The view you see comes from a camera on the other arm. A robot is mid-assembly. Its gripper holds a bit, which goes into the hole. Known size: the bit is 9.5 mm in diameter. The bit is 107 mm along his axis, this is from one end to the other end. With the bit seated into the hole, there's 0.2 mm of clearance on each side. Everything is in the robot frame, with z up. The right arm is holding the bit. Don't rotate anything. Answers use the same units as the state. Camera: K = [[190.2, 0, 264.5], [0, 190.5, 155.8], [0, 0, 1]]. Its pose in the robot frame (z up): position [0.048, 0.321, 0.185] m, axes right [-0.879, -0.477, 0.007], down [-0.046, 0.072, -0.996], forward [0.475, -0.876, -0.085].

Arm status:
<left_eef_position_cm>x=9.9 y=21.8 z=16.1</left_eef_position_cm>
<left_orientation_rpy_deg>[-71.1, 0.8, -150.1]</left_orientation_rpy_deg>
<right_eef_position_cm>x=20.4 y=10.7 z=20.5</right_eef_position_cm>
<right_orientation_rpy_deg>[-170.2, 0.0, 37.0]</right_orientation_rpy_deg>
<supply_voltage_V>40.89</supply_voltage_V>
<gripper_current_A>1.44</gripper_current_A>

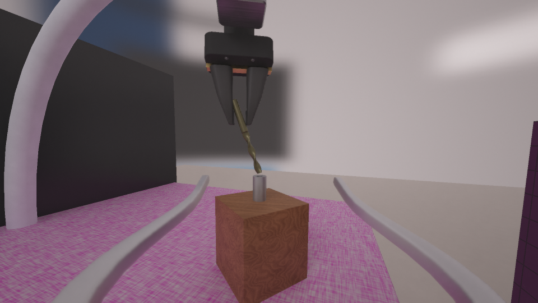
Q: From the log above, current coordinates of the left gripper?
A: x=9.9 y=21.8 z=16.1

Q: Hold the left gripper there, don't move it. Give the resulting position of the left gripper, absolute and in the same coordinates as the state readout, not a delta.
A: x=9.9 y=21.8 z=16.1

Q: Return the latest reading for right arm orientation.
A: [-170.2, 0.0, 37.0]
